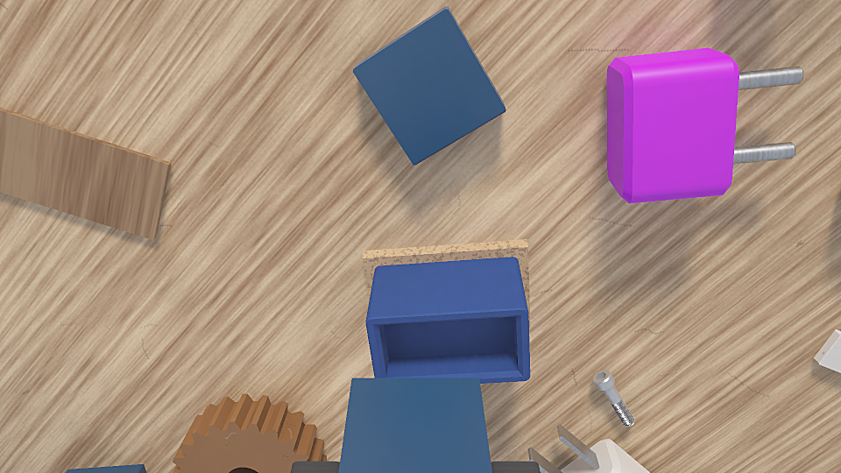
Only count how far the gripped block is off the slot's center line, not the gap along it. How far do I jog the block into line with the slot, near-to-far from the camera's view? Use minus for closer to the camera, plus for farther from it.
+8.9 mm

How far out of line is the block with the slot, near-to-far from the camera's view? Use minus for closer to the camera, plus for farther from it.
-8.9 mm

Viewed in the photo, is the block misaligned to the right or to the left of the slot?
Left

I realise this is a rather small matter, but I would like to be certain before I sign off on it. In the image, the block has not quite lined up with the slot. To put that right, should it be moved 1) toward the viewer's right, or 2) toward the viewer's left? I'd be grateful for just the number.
1

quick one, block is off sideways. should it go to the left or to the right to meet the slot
to the right

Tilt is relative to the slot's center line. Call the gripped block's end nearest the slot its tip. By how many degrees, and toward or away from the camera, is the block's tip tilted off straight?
3 degrees, away from the camera.

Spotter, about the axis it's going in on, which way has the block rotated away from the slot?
Clockwise

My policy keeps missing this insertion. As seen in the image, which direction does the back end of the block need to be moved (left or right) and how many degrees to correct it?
Left, 2 degrees

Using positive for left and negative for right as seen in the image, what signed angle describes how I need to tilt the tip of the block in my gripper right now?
-2°
